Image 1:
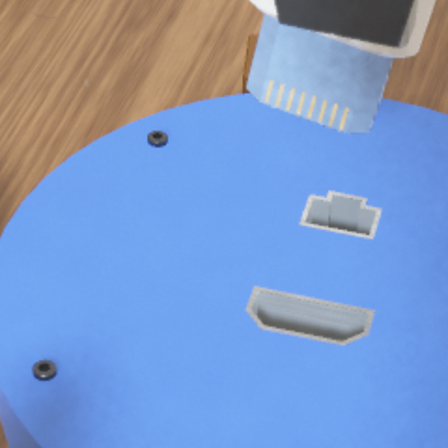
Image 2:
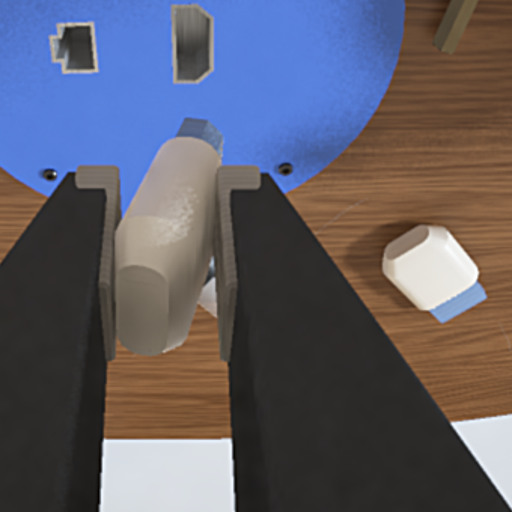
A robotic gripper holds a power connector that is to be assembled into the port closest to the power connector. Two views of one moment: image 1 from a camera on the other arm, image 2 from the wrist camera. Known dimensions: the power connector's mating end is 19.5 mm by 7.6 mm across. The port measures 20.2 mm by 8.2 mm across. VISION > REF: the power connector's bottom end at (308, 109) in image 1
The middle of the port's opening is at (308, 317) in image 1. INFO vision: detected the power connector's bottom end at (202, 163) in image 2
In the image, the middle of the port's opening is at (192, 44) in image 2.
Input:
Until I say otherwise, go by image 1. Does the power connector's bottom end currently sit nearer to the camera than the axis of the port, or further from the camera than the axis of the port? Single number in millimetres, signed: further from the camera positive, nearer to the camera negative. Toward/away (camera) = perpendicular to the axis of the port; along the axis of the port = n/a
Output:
0
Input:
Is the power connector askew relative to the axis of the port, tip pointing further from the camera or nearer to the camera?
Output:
nearer
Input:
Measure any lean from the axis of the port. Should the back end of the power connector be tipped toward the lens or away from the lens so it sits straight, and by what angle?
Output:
Toward the lens, 11.6°
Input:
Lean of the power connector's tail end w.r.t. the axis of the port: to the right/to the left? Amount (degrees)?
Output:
11.3 degrees right
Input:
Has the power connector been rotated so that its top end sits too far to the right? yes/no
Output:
yes
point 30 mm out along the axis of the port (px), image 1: (319, 180)
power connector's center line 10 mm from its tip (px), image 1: (325, 47)
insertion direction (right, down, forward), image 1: [-0.07, 0.63, 0.78]
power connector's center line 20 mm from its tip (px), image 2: (180, 219)
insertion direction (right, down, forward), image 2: [0.00, -0.55, 0.84]
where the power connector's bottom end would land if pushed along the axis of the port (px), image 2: (195, 53)
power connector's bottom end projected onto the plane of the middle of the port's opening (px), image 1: (293, 317)
